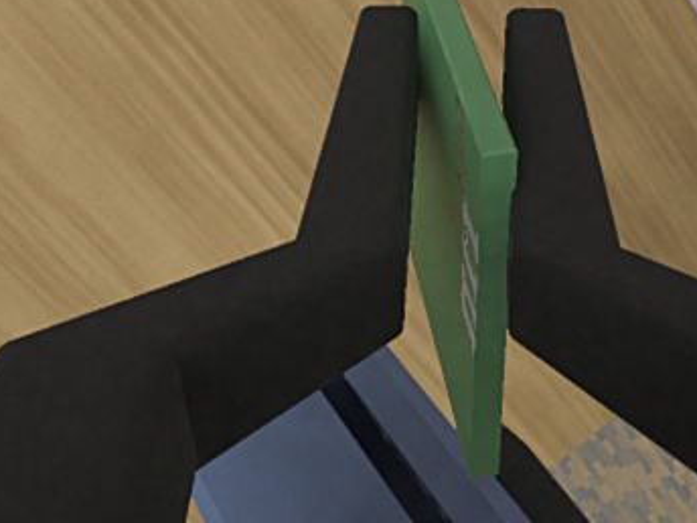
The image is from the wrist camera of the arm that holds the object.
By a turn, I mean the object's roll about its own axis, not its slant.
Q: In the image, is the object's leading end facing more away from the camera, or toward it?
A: away

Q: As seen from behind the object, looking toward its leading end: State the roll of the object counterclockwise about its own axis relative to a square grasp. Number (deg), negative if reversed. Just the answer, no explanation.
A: 14
